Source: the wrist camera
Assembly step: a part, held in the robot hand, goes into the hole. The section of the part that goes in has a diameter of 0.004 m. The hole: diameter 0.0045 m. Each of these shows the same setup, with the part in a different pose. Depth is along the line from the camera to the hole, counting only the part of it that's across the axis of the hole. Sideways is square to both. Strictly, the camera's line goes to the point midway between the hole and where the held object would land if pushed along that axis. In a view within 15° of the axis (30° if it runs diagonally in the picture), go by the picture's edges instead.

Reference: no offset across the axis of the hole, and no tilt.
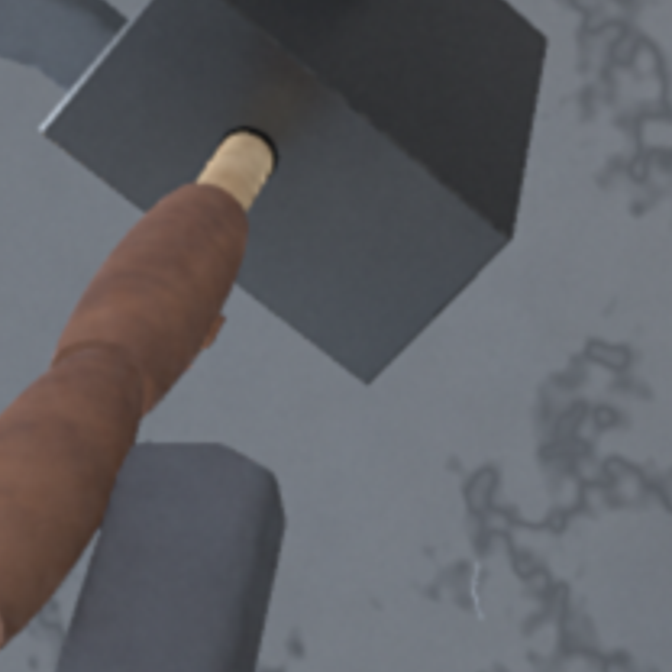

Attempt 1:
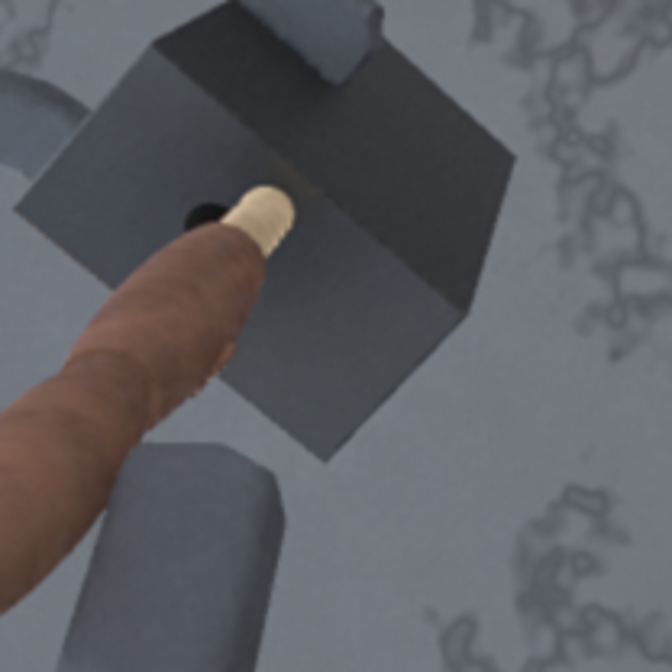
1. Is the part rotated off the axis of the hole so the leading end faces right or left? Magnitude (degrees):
1.7° right
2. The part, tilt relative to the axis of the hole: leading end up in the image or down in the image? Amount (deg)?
1.4° up
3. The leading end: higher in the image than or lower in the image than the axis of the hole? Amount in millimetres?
2 mm higher
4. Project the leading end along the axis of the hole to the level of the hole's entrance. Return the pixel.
[275, 203]
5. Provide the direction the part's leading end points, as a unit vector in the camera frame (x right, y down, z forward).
[0.01, -0.33, 0.94]

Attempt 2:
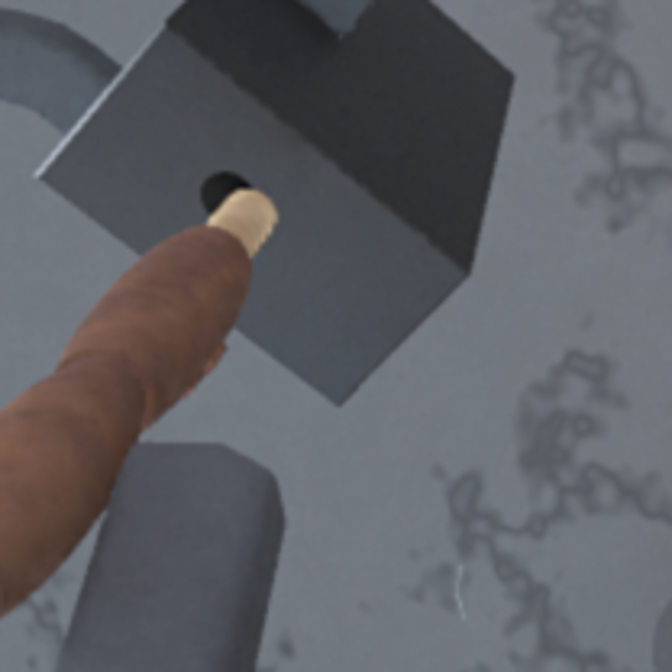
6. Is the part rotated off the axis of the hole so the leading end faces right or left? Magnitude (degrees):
3.2° right
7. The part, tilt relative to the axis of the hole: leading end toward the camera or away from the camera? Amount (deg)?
5.2° away
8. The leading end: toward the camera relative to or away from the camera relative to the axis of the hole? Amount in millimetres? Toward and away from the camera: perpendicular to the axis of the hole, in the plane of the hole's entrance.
4 mm toward
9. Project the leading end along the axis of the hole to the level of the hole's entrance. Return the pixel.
[276, 169]
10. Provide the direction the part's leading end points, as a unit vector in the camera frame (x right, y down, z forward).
[-0.02, -0.33, 0.94]

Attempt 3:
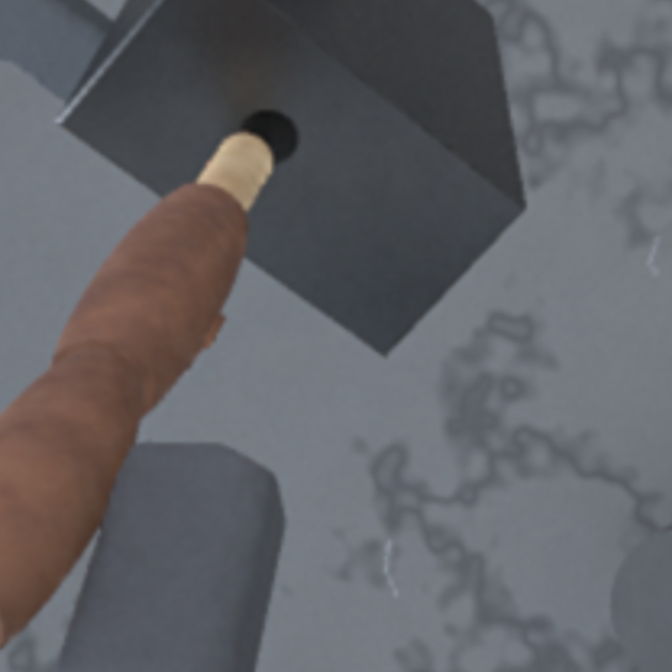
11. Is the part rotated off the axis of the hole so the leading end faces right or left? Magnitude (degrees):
7.3° right
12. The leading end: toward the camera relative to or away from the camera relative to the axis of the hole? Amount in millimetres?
1 mm away
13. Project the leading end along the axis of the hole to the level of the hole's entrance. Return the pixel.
[251, 141]
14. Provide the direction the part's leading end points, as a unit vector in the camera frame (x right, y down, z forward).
[-0.02, -0.43, 0.90]

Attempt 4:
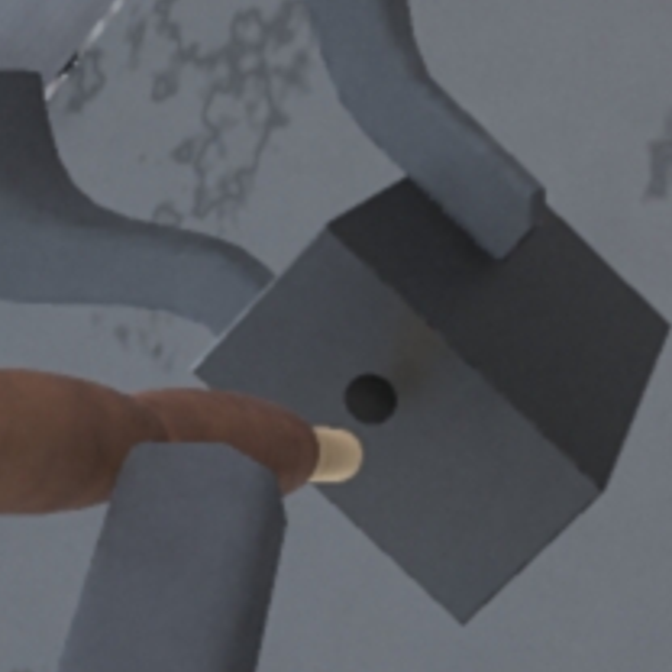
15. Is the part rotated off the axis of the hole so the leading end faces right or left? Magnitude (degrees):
1.2° right
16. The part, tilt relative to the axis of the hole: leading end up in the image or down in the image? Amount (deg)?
19.6° down
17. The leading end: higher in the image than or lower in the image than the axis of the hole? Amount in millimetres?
2 mm lower
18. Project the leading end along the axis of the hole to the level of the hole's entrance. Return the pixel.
[371, 421]
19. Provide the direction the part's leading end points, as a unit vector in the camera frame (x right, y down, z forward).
[0.12, 0.11, 0.99]
